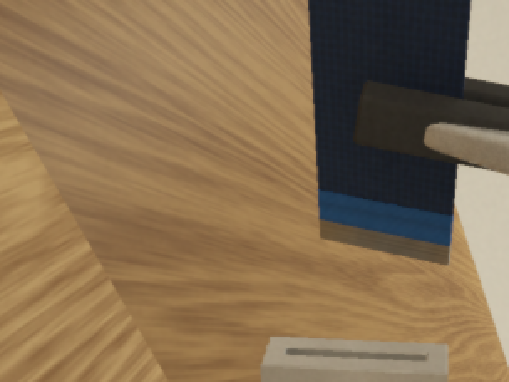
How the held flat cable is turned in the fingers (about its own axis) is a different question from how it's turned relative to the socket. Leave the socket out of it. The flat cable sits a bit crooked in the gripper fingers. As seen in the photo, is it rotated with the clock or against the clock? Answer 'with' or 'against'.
with
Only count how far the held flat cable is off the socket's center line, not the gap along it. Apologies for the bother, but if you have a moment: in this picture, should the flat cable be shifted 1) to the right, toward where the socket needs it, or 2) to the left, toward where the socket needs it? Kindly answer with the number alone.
2
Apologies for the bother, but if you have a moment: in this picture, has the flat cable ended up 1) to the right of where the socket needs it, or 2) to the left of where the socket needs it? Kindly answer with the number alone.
1
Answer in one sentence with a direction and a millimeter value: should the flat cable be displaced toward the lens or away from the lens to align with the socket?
It should be displaced 9.1 mm toward the lens.
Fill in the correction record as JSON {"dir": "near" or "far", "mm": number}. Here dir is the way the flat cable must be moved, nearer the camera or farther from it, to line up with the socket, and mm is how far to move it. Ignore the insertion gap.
{"dir": "near", "mm": 9.1}
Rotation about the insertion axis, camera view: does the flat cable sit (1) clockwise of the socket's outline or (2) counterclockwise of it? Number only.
1
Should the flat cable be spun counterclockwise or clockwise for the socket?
Counterclockwise
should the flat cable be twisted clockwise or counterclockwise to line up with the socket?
counterclockwise
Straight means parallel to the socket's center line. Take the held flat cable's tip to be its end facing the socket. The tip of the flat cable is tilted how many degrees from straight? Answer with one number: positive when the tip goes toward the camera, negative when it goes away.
-8°
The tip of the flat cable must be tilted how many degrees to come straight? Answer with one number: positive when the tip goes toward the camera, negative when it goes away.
+8°
